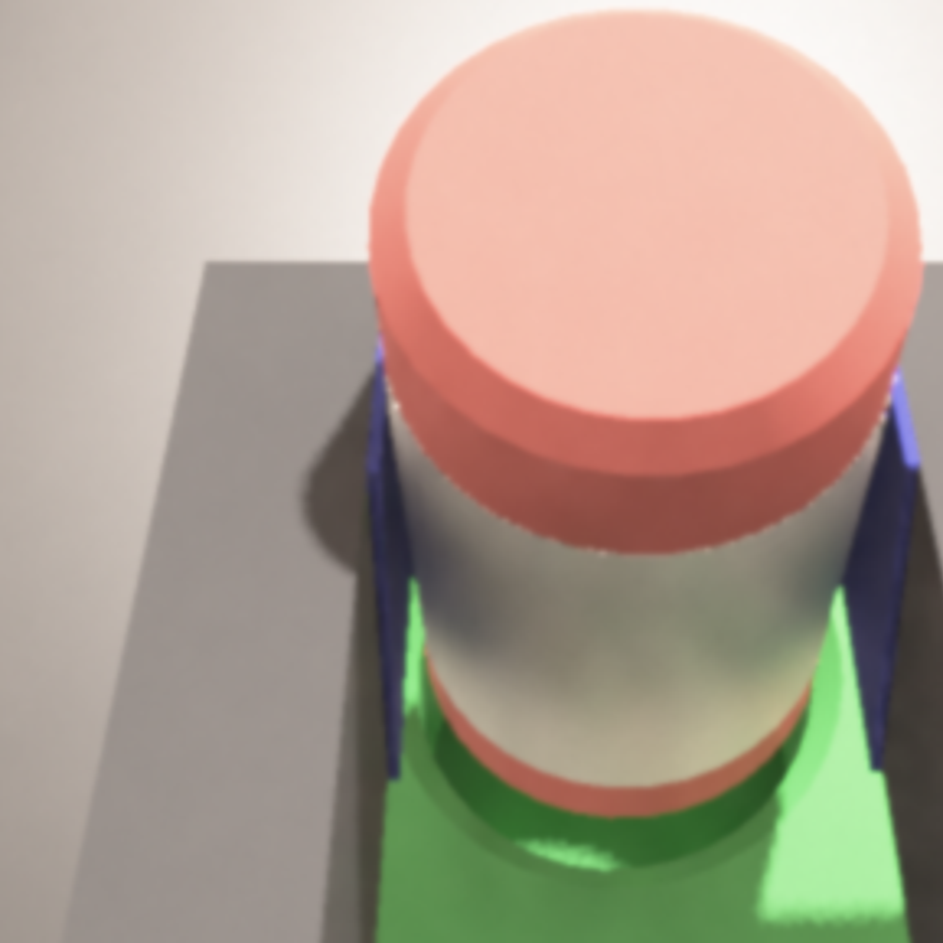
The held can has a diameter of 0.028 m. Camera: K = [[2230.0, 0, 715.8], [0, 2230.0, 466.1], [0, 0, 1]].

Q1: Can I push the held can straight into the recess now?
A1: Yes. It's lined up and straight, so slide it straight in.
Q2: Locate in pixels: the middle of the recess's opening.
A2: [616, 666]
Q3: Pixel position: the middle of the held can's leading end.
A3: [622, 638]
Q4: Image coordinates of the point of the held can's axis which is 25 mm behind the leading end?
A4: [631, 481]
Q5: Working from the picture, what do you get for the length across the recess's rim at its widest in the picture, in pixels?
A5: 400
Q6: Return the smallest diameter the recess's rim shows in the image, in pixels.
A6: 369
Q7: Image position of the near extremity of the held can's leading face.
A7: [611, 797]
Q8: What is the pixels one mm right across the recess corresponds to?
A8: 13.6
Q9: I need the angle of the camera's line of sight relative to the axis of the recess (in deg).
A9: 22.4
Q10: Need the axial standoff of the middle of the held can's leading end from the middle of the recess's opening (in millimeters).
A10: 4.8
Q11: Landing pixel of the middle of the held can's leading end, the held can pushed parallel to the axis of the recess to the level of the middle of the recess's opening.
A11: [620, 664]
